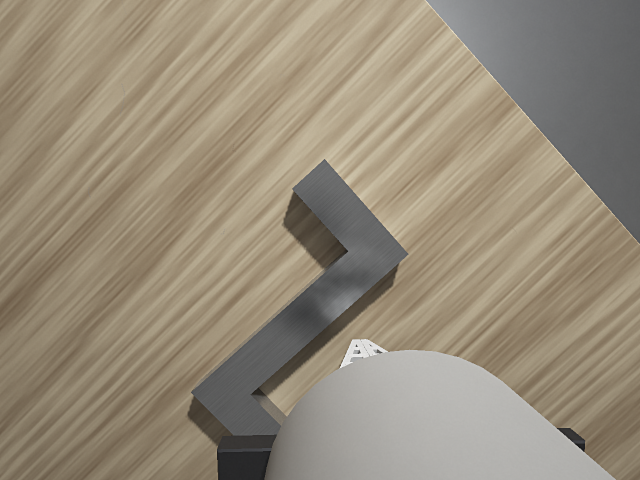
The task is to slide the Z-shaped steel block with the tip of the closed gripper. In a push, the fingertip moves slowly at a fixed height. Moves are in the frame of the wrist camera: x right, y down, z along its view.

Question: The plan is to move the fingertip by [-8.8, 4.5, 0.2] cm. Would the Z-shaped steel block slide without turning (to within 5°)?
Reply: No.

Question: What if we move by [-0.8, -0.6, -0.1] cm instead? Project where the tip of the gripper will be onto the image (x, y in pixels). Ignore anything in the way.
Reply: [346, 340]

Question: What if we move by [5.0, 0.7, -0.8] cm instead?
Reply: [452, 367]
